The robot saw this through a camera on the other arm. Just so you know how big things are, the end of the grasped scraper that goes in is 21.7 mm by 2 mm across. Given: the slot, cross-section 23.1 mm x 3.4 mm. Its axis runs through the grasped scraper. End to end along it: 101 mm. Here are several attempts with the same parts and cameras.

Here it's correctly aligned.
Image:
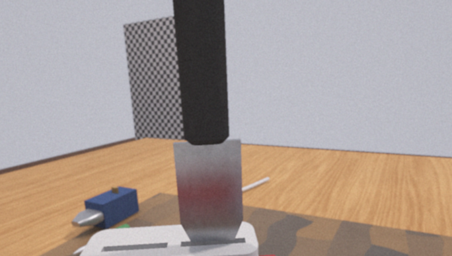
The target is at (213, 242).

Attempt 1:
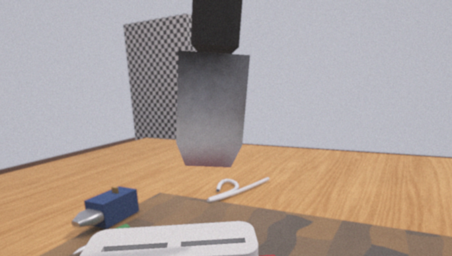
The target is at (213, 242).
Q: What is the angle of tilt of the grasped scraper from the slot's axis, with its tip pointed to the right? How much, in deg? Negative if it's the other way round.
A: -6

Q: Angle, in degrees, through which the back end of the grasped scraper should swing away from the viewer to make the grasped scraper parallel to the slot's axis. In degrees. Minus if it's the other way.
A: 0

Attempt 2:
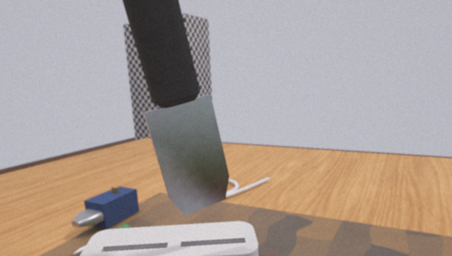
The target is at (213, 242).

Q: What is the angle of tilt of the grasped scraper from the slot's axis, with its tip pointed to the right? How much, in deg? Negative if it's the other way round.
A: 10

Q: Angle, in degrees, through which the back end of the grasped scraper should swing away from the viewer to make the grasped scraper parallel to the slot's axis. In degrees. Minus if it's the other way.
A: 0

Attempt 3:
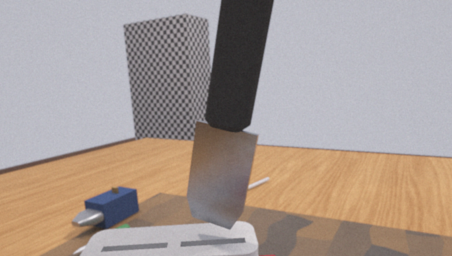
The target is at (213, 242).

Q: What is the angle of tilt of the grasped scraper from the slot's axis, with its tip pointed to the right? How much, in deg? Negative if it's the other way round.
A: -11

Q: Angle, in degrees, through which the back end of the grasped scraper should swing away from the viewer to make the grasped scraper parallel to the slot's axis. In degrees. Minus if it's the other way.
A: 2

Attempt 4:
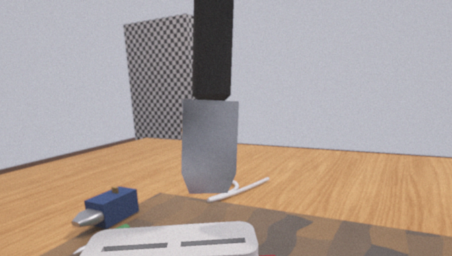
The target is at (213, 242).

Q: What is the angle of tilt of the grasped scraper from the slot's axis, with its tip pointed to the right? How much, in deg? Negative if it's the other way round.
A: -5

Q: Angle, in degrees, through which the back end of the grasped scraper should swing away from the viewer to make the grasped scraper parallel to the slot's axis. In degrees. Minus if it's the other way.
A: -10

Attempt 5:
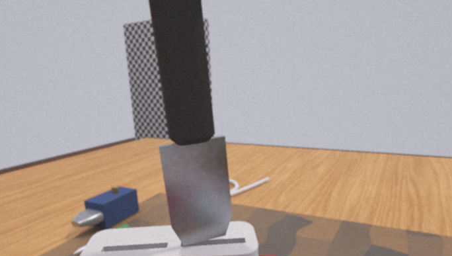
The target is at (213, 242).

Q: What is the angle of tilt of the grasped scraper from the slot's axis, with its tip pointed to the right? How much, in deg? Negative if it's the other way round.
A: 3

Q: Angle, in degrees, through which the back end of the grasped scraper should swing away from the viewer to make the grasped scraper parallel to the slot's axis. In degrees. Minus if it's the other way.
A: -1

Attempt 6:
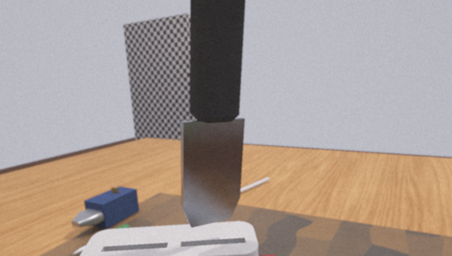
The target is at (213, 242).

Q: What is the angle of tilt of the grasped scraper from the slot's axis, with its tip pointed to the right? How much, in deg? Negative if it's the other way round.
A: -5

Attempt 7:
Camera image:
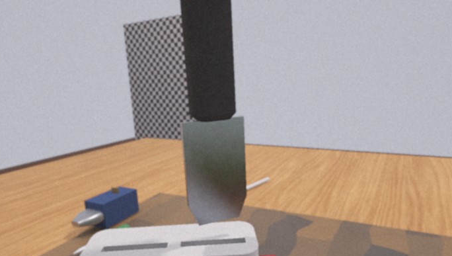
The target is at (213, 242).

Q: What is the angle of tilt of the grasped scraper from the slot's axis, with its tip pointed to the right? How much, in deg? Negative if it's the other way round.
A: 0

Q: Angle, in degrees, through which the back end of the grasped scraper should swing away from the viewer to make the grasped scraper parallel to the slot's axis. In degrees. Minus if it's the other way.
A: -3
